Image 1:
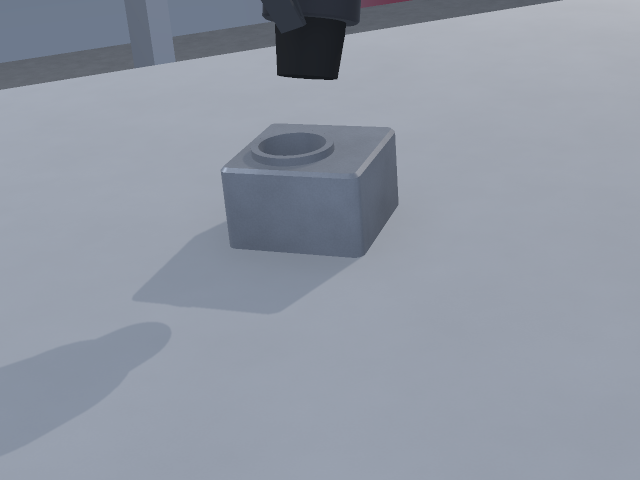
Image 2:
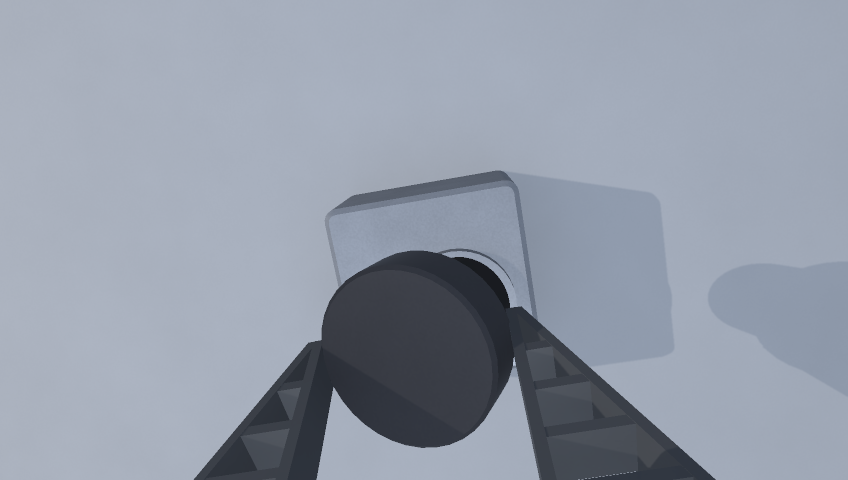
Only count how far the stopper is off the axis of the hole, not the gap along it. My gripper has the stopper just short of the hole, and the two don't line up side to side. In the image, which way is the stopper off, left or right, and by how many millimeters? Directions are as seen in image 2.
Right, 1.3 mm

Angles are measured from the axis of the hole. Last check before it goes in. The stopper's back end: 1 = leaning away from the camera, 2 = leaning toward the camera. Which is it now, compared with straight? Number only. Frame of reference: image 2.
1

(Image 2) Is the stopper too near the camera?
Yes

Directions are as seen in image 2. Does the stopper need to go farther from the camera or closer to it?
Farther from the camera, by 12.3 mm.

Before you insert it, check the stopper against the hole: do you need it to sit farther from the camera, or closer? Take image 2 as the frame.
Farther

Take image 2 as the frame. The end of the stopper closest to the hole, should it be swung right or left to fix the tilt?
It should be swung left.
